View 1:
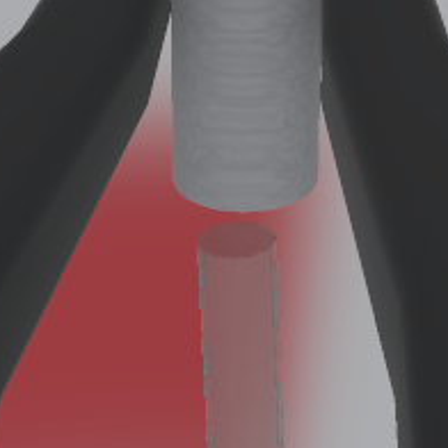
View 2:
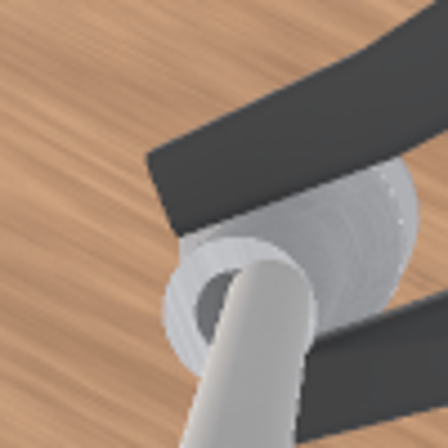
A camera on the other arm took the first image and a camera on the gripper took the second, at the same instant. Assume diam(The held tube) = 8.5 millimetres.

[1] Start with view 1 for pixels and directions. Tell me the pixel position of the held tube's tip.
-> (236, 239)
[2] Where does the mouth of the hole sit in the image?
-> (245, 176)
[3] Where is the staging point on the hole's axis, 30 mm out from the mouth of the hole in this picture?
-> (244, 410)
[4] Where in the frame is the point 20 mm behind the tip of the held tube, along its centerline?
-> (244, 406)
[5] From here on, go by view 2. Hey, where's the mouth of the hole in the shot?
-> (239, 313)
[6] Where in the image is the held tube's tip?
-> (269, 301)
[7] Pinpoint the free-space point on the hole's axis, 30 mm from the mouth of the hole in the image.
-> (197, 366)
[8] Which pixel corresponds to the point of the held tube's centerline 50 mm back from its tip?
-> (245, 410)
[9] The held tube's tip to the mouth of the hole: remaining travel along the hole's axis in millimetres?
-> 5.4 mm
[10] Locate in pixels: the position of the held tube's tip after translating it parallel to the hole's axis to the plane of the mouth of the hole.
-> (275, 293)
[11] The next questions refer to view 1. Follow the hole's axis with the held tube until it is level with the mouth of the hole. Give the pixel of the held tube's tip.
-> (236, 195)
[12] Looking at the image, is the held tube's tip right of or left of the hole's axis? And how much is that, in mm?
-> left, 0.9 mm
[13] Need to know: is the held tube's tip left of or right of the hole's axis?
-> left
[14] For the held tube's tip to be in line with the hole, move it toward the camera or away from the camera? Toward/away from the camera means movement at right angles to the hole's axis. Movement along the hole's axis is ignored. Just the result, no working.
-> away
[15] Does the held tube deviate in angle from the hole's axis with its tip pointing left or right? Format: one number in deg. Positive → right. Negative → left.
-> -2.5
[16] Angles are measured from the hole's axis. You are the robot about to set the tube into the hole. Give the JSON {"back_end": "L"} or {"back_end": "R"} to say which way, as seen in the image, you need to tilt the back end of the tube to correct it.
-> {"back_end": "L"}
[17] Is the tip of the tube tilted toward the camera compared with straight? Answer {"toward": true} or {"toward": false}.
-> {"toward": false}
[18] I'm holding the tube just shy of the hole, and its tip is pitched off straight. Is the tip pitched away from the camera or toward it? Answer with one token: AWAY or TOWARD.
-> AWAY
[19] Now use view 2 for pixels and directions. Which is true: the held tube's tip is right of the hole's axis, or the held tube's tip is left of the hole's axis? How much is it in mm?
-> right, 3.8 mm
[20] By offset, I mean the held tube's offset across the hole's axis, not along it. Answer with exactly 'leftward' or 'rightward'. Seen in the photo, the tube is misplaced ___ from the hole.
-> rightward
